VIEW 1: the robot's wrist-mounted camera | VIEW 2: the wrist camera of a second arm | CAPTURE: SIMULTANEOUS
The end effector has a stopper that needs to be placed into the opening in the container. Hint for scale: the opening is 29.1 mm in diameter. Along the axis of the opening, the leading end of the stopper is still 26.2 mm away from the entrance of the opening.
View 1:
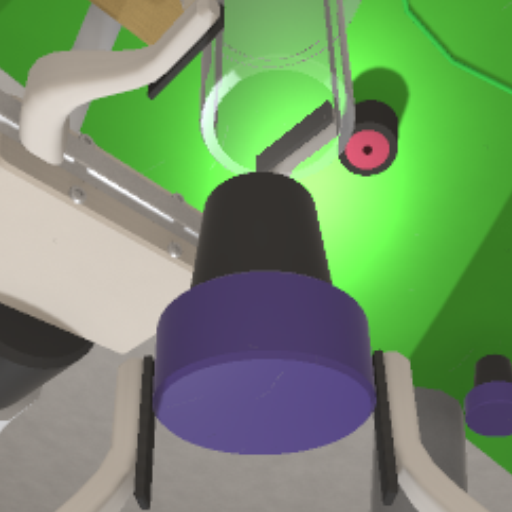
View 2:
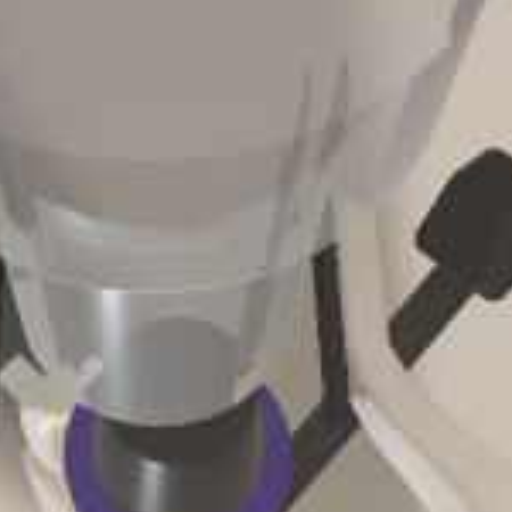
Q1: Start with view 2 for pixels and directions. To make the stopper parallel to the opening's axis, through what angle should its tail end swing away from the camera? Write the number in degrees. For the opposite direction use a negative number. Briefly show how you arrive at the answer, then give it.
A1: Leading end at (179, 389)
30 mm back along its center line: (177, 449)
If it were straight, that would be at (177, 449)
The difference has a component of 0.0 px nearer to the camera
At about 5.54 px/mm, that's 0.0 / 5.54 = 0.0 mm
Its tail end leans asin(0.0 / 30) = 0° that way
Answer: 0
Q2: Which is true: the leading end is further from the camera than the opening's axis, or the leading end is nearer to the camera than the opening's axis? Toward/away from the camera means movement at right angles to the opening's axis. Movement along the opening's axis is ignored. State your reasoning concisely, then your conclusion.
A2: View 2: leading end at (179, 389), opening at (157, 296)
View 1: leading end at (259, 214), opening at (277, 126)
Let g be the gap along the axis, d the offset away from view 2's camera, and s the offset to the right in view 2
s ≈ 3.2 mm
In view 2 it looks 14.0 mm out along the axis: 0.43 g - 0.9 d + 0.02 s = 14.0
In view 1 it looks 17.0 mm out along the axis: 0.65 g - 0.52 d - 0.55 s = 17.0
Solving: g = 26.7 mm, d = -2.7 mm
Answer: Nearer
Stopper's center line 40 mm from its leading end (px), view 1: (263, 380)
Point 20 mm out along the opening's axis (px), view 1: (279, 191)
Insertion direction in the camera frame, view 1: [-0.01, -0.89, 0.46]
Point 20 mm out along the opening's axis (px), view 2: (158, 354)
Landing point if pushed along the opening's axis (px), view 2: (182, 317)
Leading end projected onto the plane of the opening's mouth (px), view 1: (257, 126)
